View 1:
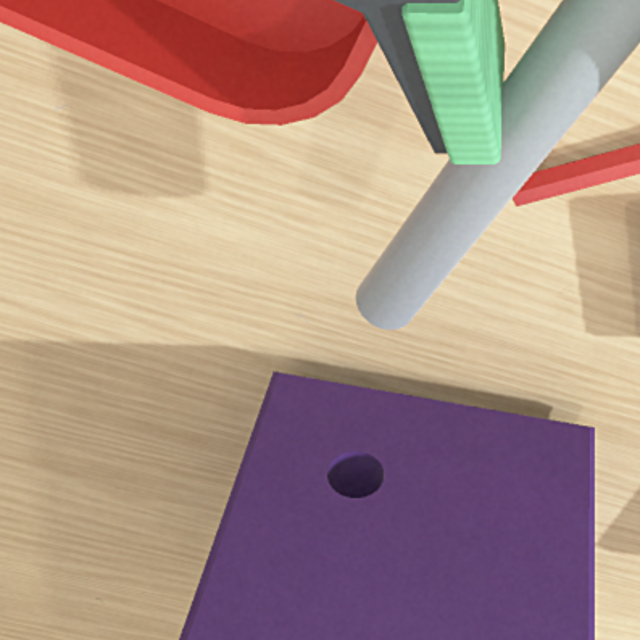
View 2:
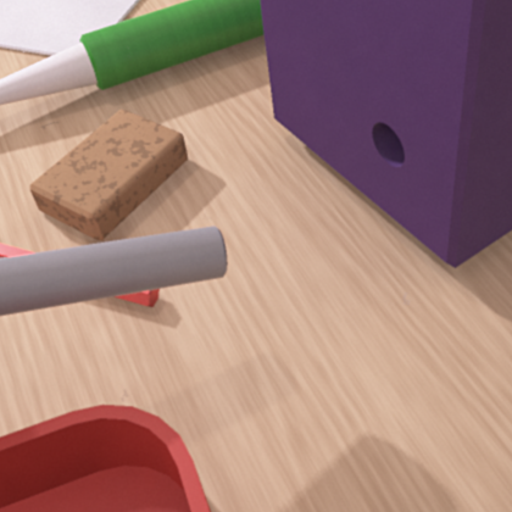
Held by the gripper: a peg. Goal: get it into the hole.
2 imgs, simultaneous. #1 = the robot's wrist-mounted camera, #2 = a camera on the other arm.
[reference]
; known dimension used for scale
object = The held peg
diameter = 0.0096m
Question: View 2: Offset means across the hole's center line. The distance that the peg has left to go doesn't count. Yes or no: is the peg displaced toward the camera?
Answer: No

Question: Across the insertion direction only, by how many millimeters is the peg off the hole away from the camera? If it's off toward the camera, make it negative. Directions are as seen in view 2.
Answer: +1.2 mm
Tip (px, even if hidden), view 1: (384, 303)
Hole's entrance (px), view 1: (356, 474)
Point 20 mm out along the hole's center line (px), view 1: (369, 400)
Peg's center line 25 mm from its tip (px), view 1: (450, 218)
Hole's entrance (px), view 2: (388, 144)
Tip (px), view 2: (220, 251)
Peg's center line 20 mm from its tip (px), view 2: (109, 269)
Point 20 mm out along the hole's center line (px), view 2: (307, 190)
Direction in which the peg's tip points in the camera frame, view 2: [0.93, -0.14, 0.33]
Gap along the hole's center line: 40.4 mm
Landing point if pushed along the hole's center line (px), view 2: (389, 153)
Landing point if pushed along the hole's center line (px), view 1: (354, 464)
